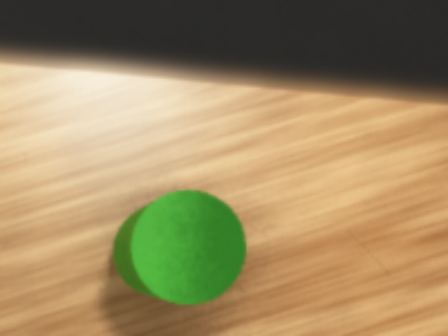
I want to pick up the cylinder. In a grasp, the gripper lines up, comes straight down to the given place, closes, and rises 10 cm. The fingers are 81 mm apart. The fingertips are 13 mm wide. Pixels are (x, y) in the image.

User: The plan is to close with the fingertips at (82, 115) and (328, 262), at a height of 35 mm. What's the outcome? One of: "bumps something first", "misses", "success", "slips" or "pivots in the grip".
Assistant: slips
